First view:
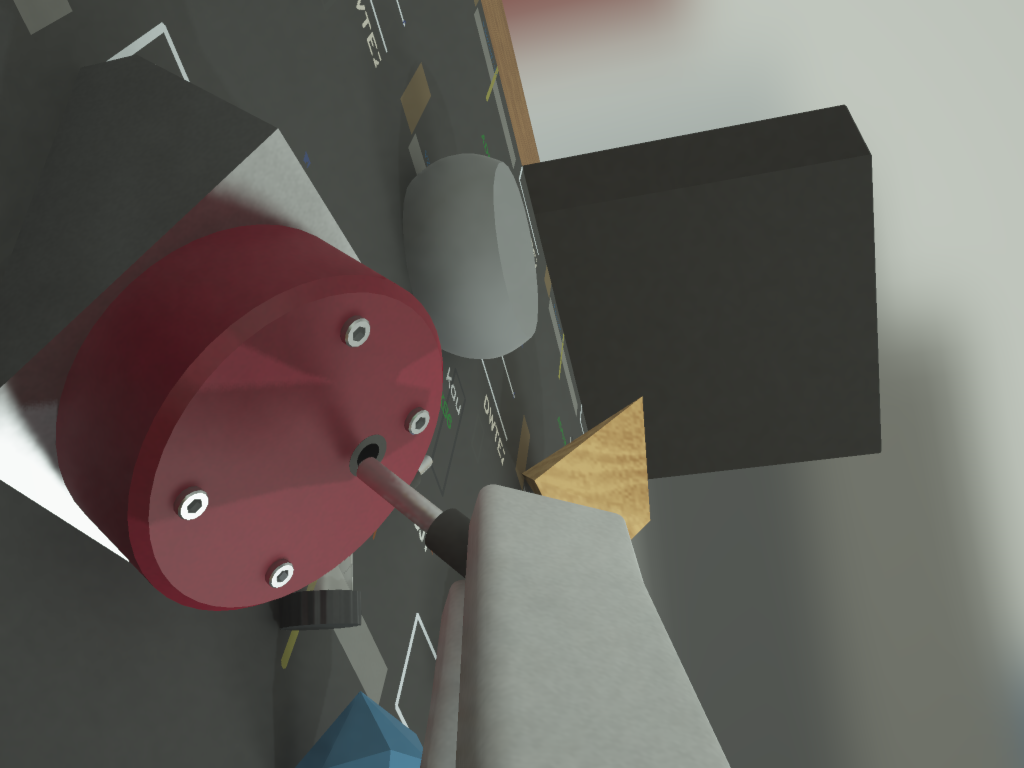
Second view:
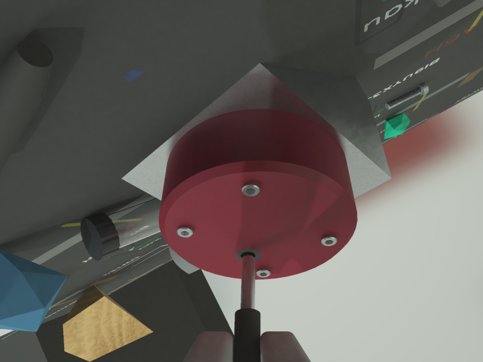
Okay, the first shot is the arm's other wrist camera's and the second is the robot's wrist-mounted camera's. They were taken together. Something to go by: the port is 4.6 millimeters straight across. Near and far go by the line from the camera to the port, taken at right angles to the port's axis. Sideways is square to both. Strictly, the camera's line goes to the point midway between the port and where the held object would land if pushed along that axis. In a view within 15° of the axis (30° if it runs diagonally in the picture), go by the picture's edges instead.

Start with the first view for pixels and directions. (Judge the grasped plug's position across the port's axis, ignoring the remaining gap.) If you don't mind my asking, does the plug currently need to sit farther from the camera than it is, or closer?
farther
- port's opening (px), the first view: (368, 455)
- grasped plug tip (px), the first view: (364, 466)
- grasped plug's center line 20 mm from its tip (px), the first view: (452, 536)
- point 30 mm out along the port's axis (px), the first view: (502, 557)
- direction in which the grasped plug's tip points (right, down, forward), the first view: [-0.72, -0.47, 0.51]
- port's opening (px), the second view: (248, 255)
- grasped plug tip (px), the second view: (248, 257)
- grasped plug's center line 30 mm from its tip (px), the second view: (247, 358)
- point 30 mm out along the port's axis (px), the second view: (248, 353)
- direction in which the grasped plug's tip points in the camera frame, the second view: [0.02, -0.75, 0.66]
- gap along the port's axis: 2 mm
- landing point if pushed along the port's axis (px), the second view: (248, 250)
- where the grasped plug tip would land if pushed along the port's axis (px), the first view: (354, 458)
